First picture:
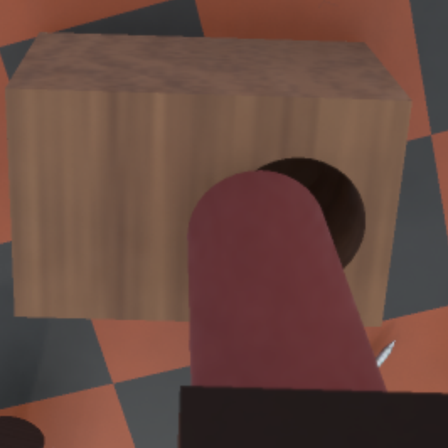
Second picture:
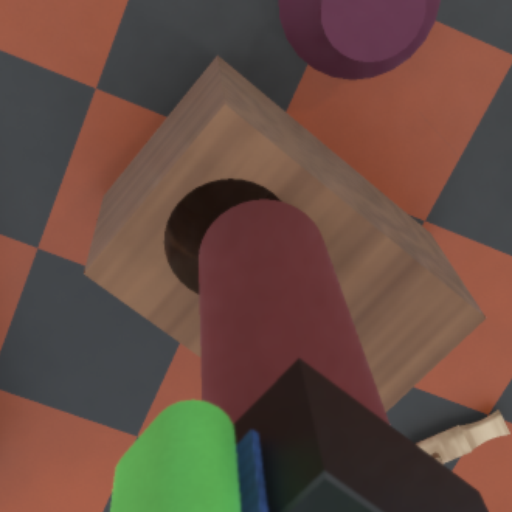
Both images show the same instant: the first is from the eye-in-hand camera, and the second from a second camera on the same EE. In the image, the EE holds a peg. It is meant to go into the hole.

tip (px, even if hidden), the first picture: (255, 232)
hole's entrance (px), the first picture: (294, 225)
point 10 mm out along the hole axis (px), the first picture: (299, 243)
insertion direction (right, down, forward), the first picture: [0.00, -0.43, 0.90]
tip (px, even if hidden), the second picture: (261, 256)
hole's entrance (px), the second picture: (229, 241)
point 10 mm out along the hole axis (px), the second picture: (231, 257)
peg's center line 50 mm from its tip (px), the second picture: (279, 355)
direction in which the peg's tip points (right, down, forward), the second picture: [0.00, -0.43, 0.90]
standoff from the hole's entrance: 0 mm
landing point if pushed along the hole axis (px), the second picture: (261, 256)
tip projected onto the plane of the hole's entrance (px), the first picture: (255, 232)
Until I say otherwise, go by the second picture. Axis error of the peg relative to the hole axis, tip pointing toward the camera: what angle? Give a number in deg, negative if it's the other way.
0
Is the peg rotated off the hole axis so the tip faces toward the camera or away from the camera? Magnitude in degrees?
0°
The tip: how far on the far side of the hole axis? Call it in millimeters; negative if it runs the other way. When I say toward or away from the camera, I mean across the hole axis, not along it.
+5
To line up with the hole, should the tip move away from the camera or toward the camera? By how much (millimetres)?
toward, 5 mm
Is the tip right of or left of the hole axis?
right
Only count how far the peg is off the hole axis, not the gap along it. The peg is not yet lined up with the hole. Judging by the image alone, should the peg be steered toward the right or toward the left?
Toward the left
